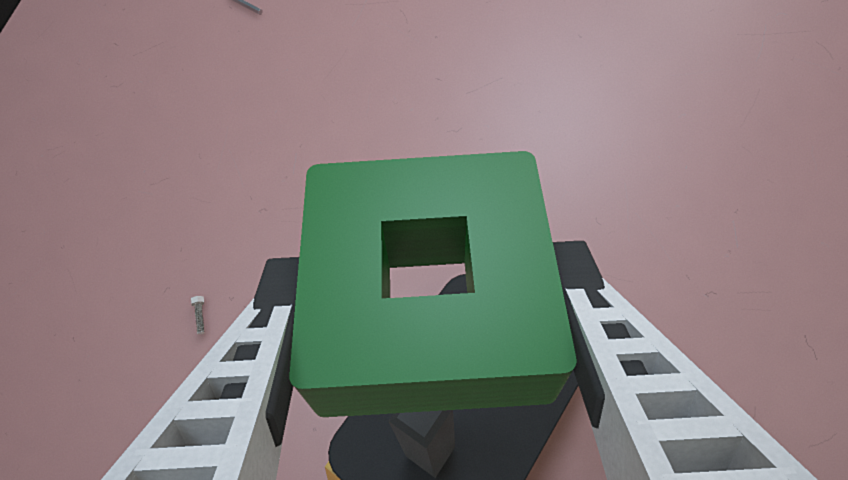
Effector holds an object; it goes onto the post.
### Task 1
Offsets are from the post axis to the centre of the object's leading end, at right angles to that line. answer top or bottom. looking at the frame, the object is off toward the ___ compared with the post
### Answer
top
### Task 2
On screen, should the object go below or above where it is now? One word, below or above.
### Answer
below
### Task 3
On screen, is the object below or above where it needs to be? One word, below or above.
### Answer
above
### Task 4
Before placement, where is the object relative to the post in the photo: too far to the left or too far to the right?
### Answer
It's too far to the right.
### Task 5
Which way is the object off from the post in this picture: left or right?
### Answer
right
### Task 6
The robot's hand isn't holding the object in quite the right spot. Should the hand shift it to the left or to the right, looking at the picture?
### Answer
It should shift it to the left.
